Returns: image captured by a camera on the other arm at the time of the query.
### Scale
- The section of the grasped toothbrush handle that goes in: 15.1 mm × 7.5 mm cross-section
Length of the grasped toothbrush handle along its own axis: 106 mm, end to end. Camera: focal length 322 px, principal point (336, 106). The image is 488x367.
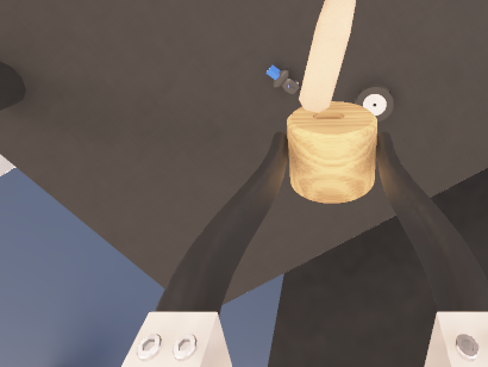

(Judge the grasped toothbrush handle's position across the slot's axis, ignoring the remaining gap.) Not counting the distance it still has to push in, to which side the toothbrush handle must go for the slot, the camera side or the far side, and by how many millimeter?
To the far side, 8.9 mm.
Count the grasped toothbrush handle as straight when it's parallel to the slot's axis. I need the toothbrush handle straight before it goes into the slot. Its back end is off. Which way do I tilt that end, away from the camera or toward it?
Away from the camera.
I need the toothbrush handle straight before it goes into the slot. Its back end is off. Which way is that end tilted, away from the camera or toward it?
Toward the camera.
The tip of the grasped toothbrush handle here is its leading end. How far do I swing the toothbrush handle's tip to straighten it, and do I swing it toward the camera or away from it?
4.9°, toward the camera
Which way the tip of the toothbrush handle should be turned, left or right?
It should be turned to the right.
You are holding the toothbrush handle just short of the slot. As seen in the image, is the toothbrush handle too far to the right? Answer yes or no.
No
